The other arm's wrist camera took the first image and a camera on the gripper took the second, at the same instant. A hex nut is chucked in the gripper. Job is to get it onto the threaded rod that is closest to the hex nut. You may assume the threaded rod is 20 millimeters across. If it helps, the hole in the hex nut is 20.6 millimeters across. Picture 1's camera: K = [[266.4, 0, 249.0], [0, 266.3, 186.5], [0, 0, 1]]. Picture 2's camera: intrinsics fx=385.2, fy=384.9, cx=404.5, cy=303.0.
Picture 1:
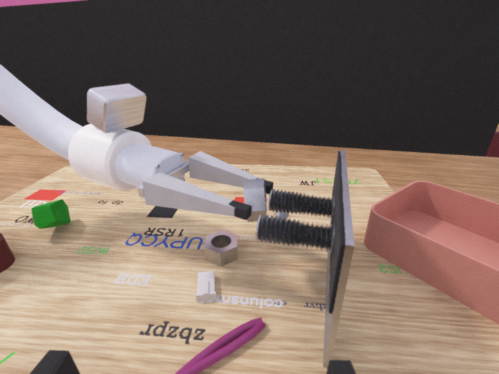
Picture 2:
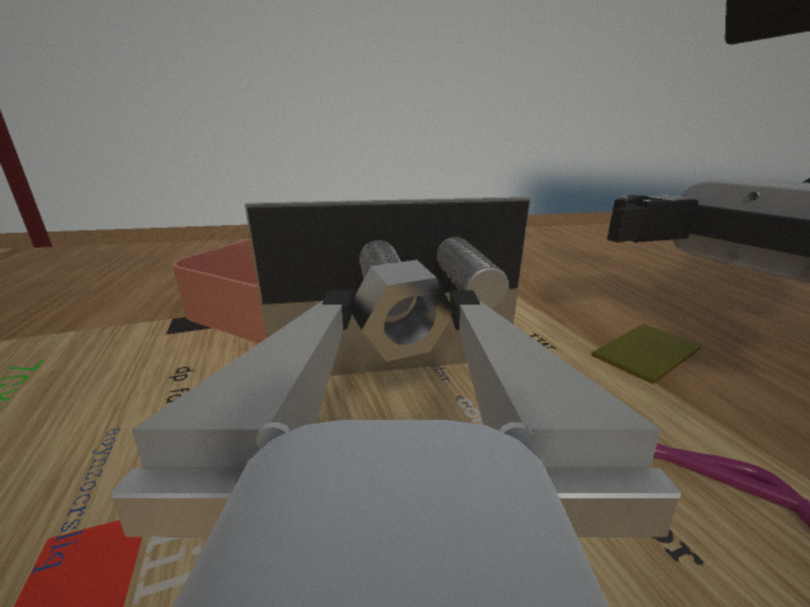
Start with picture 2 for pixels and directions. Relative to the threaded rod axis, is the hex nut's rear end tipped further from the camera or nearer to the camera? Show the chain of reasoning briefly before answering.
Leading end at (393, 299)
10 mm back along its center line: (403, 311)
If it were straight, that would be at (397, 310)
The difference has a component of 3.7 px further from the camera
At about 2.37 px/mm, that's 3.7 / 2.37 = 1.6 mm
Its rear end leans asin(1.6 / 10) = 9° that way, so its leading end points nearer to the camera
Answer: further
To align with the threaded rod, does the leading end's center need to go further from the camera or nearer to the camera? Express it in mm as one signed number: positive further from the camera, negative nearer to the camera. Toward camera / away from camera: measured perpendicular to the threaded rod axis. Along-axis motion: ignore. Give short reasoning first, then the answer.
Picture 2: leading end at (393, 299), threaded rod at (391, 295)
Picture 1: leading end at (265, 199), threaded rod at (270, 200)
Let g be the gap along the axis, d the offset away from picture 2's camera, and s the offset to the right in picture 2
s ≈ 0.0 mm
In picture 2 it looks 1.7 mm out along the axis: 0.41 g + 0.91 d = 1.7
In picture 1 it looks 4.2 mm out along the axis: 0.99 g - 0.04 d + 0.17 s = 4.2
Solving: g = 4.2 mm, d = 0.0 mm
Answer: 0.0
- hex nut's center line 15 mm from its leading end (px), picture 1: (248, 200)
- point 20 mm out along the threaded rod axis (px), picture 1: (248, 197)
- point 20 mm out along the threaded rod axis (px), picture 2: (399, 317)
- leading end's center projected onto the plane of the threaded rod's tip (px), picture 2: (391, 295)
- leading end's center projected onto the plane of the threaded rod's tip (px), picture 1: (270, 199)
